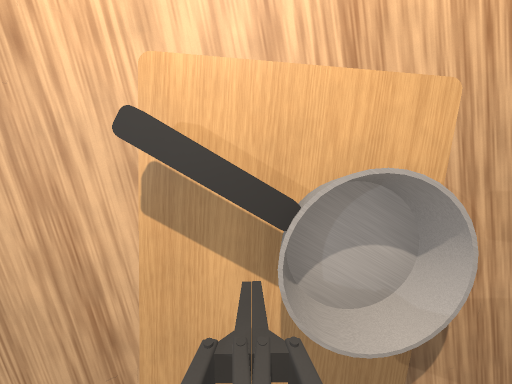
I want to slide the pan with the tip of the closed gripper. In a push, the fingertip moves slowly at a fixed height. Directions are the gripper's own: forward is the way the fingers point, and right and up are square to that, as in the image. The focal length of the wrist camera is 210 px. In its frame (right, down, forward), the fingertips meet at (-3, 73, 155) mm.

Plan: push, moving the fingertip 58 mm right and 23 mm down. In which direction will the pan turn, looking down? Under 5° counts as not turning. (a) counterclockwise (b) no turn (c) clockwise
a
